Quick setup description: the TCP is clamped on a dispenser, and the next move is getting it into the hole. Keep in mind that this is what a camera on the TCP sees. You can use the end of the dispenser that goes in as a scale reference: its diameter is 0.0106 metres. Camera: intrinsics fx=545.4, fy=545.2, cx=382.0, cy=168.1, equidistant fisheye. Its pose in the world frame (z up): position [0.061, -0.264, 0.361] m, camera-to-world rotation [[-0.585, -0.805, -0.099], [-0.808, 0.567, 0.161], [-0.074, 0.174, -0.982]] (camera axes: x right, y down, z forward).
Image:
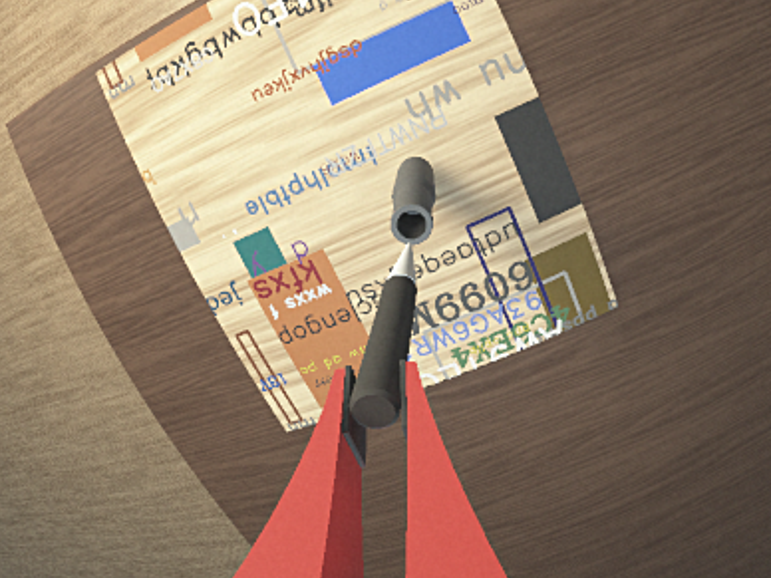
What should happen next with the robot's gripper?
Swing the dispenser's rear end 2 degrees to the right, pivoting on its tip. Then guide it straight in.
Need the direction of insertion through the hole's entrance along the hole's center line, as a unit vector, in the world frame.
[0.00, 0.00, -1.00]
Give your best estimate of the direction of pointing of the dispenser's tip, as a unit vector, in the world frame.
[-0.02, -0.04, -1.00]
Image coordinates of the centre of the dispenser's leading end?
(409, 245)
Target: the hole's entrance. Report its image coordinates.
(411, 224)
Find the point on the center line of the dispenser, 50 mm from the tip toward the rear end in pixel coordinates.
(398, 296)
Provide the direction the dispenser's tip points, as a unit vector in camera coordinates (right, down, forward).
[0.11, -0.18, 0.98]
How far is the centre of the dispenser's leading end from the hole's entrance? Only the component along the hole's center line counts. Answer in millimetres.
Hard to tell from this far: probably 22 to 48 mm. A closer look would settle it.
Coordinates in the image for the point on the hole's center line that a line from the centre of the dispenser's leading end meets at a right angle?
(409, 247)
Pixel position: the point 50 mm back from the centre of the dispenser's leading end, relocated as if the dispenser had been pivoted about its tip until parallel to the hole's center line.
(405, 295)
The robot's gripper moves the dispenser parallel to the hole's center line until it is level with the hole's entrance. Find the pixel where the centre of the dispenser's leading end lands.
(411, 223)
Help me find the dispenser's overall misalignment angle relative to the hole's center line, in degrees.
2 degrees
